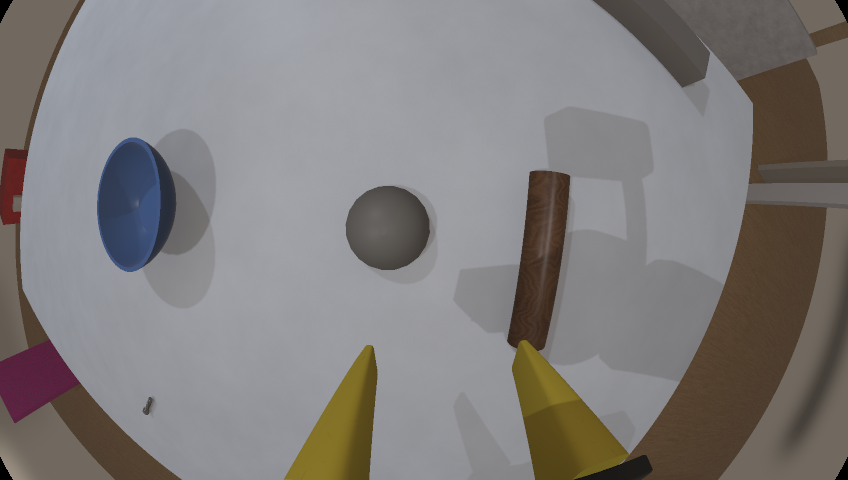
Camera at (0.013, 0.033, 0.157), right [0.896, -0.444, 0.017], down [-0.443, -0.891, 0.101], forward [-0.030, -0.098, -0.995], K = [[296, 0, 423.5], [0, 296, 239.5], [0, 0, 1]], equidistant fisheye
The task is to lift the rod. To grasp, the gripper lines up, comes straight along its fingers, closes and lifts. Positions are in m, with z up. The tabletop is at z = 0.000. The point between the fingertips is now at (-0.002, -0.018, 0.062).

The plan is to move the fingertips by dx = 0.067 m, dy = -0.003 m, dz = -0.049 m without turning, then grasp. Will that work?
Yes

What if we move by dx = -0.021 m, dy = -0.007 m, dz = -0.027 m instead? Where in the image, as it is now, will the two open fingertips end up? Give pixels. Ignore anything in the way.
(351, 359) and (461, 359)

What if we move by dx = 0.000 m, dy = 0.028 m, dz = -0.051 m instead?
(363, 265) and (464, 264)

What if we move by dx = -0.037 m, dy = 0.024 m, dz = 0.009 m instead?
(252, 348) and (392, 358)

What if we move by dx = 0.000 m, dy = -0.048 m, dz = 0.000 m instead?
(433, 444) and (547, 431)
